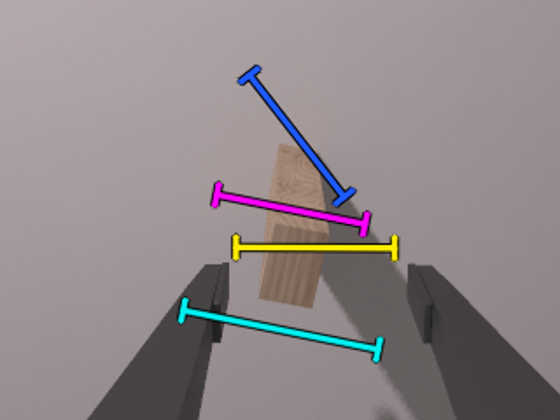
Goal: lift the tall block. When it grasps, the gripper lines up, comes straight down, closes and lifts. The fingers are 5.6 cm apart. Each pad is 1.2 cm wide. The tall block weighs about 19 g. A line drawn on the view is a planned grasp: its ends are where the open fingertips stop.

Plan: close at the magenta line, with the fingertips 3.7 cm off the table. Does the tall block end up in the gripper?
Yes.
